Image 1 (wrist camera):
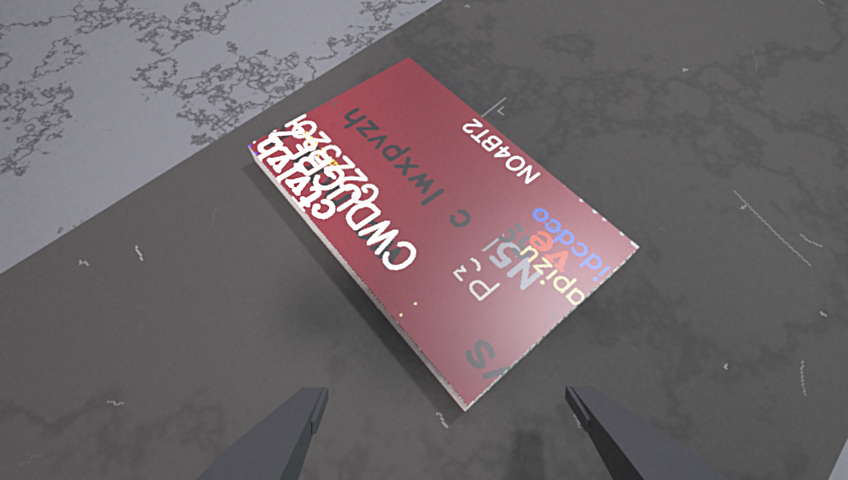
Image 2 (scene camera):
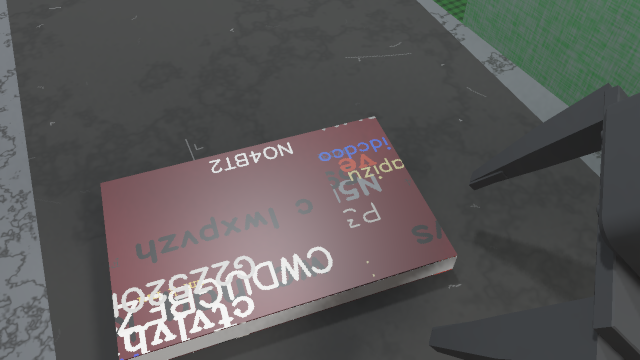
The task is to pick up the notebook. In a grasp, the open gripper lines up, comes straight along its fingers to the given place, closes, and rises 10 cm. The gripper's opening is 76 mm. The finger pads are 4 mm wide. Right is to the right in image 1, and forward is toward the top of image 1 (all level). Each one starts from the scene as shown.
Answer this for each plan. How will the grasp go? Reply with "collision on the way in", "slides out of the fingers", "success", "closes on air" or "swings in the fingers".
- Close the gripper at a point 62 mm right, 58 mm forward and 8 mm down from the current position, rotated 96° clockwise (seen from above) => closes on air
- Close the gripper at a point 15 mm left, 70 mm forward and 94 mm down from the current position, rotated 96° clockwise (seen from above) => collision on the way in
